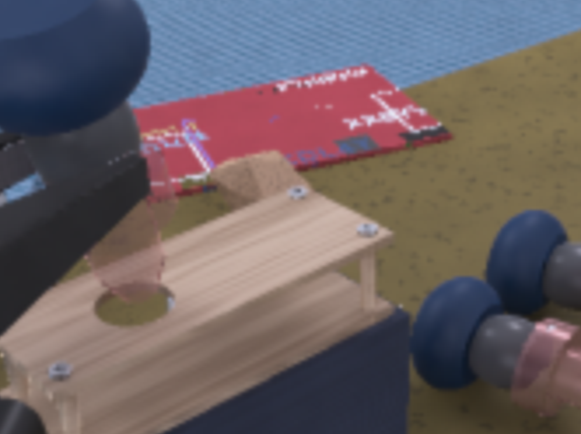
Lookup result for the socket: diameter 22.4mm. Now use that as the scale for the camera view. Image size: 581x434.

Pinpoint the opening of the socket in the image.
(134, 303)
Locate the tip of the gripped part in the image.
(140, 291)
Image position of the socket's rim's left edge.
(93, 309)
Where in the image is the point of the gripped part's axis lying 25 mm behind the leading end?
(112, 216)
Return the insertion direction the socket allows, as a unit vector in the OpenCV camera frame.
[0.07, 0.79, 0.61]
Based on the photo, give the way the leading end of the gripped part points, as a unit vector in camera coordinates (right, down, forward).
[0.20, 0.69, 0.69]
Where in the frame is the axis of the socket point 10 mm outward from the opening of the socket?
(128, 271)
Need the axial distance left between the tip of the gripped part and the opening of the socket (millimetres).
3
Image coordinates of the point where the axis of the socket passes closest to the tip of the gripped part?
(132, 292)
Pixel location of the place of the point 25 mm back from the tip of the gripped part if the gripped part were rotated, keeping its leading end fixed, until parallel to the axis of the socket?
(126, 208)
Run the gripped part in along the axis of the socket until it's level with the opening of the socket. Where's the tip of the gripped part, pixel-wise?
(141, 301)
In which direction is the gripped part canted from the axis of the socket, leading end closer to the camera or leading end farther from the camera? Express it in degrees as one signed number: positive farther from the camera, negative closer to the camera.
+6
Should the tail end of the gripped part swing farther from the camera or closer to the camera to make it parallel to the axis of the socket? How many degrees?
6 degrees farther
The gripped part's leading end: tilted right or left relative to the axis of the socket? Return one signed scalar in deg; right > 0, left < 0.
+9
